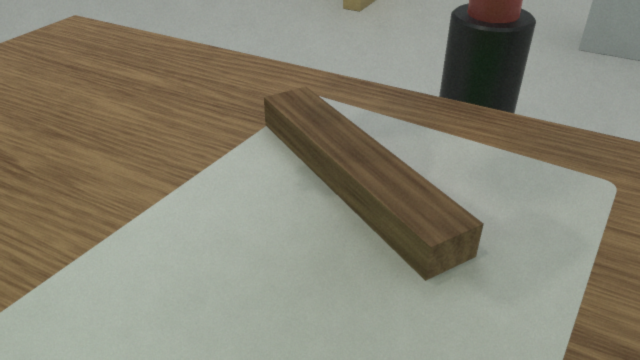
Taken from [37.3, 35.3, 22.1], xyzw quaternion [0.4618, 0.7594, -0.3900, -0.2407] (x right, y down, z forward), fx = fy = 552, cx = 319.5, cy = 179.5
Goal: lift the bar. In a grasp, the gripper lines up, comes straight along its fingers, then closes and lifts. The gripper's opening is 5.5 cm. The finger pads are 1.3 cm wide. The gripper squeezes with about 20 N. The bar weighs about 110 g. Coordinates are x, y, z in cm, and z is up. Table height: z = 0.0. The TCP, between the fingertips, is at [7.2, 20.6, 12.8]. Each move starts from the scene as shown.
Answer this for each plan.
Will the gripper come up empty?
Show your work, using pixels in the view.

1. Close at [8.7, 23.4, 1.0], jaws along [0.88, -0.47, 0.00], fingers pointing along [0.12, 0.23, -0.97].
Open fingertips: [321, 183] and [386, 157]
Their height above the table: 1.0 cm
Way in: clear.
The fingers overlap it by 1.7 cm from their tips.
Width at the pads: 3.8 cm
Once gripped, the pads press on it head-on.
Weight: about 110 g
Center of mass: [354, 165]
The pads can hold that.
Answer: No

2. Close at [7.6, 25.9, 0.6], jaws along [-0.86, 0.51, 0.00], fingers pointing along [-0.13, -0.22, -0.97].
Open fingertips: [362, 188] and [426, 164]
Their height above the table: 0.6 cm
Way in: a finger hits the bar at [369, 174].
Answer: Yes

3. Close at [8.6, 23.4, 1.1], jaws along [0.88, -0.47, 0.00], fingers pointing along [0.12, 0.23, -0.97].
Open fingertips: [321, 180] and [386, 155]
Their height above the table: 1.1 cm
Way in: clear.
The fingers overlap it by 1.6 cm from their tips.
Width at the pads: 3.8 cm
Once gripped, the pads press on it head-on.
Weight: about 110 g
Center of mass: [354, 165]
The pads can hold that.
Answer: No

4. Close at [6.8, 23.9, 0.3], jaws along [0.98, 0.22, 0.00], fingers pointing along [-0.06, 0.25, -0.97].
Open fingertips: [364, 188] and [378, 145]
Their height above the table: 0.3 cm
Way in: a finger hits the bar at [349, 161].
Answer: Yes

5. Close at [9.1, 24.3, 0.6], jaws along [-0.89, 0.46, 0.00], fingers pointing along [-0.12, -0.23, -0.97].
Open fingertips: [331, 194] and [395, 167]
Their height above the table: 0.6 cm
Way in: clear.
The fingers overlap it by 2.1 cm from their tips.
Width at the pads: 3.8 cm
Once gripped, the pads press on it head-on.
Weight: about 110 g
Center of mass: [354, 165]
The pads can hold that.
Answer: No

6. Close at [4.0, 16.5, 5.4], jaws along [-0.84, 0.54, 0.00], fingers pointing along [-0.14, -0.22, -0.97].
Open fingertips: [264, 71] and [330, 56]
Their height above the table: 5.4 cm
Way in: clear.
Between the pads: nothing. They close 2.8 cm short of it.
Answer: Yes
